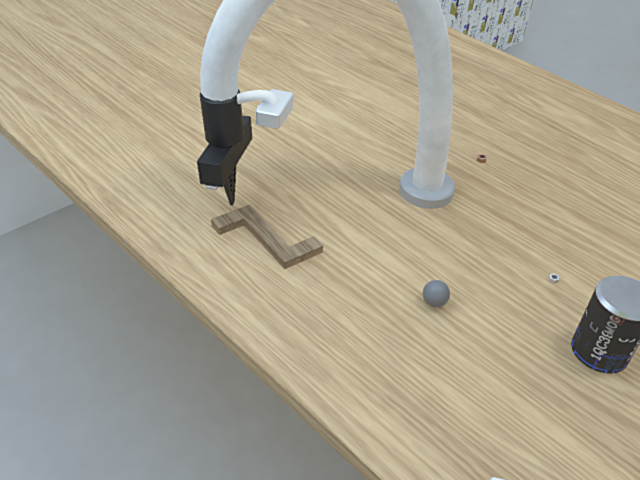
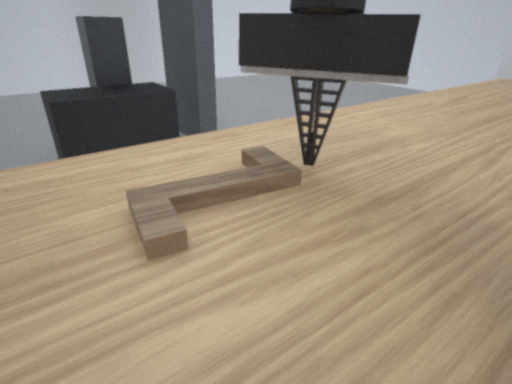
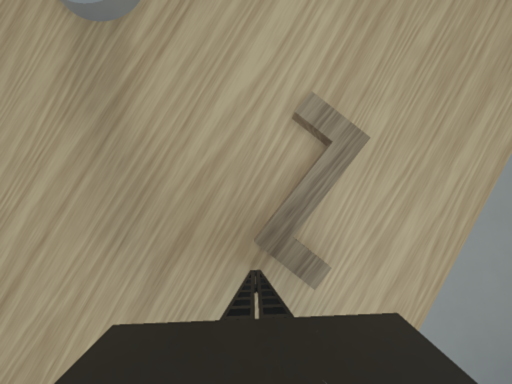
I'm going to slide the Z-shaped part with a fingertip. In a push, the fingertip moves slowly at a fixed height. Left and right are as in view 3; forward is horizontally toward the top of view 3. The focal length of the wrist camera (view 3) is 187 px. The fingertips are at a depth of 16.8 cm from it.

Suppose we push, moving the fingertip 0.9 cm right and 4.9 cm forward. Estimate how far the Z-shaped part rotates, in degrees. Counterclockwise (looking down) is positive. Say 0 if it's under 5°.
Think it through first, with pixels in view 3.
The push goes from (255, 272) to (265, 217).
In view 3, it goes mostly up.
The center of mass is at (310, 189).
The push's line passes left of the center of mass.
Pushing up, left of the center of mass, turns it clockwise.
Answer: -10

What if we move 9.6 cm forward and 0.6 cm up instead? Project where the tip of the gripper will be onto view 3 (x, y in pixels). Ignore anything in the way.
(255, 164)

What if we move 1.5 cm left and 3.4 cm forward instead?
(238, 233)
